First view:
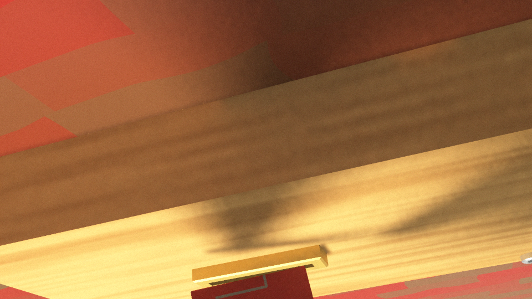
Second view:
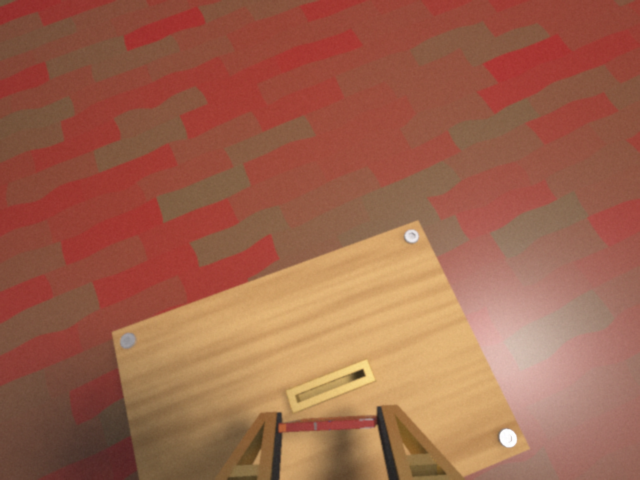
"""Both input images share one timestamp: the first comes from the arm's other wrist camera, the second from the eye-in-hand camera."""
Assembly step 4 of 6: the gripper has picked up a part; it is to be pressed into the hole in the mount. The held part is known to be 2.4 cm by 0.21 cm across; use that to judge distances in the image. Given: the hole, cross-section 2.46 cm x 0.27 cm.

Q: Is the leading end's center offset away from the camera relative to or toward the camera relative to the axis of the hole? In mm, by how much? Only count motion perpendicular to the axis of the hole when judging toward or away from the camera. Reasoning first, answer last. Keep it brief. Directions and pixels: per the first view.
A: Leading end at (248, 279), hole at (260, 275)
Gap along the axis ≈ 3.4 mm
Pushed straight in, it lands at (246, 263)
Its miss has a component of 13.4 px toward the camera
Scale that way ≈ 1.26 px/mm
Offset = 13.4 / 1.26 = 10.6 mm
So: 10.6 mm toward
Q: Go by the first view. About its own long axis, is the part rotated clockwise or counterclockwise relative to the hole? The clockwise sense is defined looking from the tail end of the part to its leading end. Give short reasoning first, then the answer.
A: Across its leading end, its midline runs from (191, 292) to (304, 266)
Matched to the hole, that would run from (195, 295) to (303, 262)
So it's rolled about 17° clockwise
So: Clockwise
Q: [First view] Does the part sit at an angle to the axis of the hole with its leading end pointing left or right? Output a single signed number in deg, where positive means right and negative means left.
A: -7
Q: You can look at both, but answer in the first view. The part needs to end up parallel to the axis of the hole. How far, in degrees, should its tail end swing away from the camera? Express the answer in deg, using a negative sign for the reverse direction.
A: -1
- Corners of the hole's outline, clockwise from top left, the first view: (207, 283), (311, 263), (314, 266), (212, 285)
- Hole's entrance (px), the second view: (330, 385)
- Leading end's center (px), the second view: (341, 420)
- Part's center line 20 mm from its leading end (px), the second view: (332, 423)
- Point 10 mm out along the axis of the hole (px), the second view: (329, 385)
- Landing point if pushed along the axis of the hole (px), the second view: (341, 419)
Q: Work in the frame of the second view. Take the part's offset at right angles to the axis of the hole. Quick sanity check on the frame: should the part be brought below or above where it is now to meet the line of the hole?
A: Above
